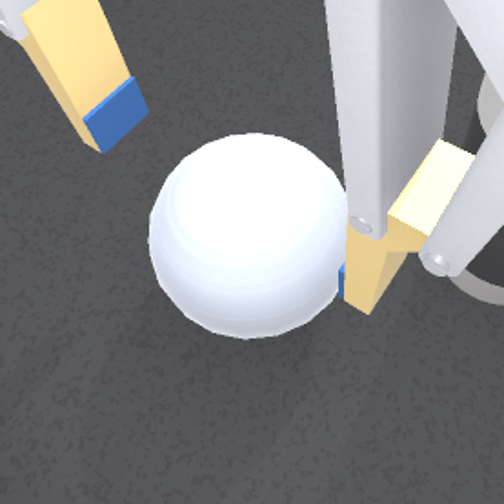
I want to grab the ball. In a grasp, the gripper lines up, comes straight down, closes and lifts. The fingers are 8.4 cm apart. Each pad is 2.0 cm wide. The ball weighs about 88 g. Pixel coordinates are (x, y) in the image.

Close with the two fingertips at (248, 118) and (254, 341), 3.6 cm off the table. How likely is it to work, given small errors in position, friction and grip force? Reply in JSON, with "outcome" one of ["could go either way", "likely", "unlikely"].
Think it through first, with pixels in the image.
Way in: clear.
The fingers overlap it by 3.0 cm from their tips.
Width at the pads: 6.4 cm
Once gripped, the pads press on it about 10° from head-on.
Weight: about 88 g
Center of mass: (254, 235), 0.1 cm horizontally from the middle of where it's gripped
The pads can hold that.
Answer: {"outcome": "likely"}
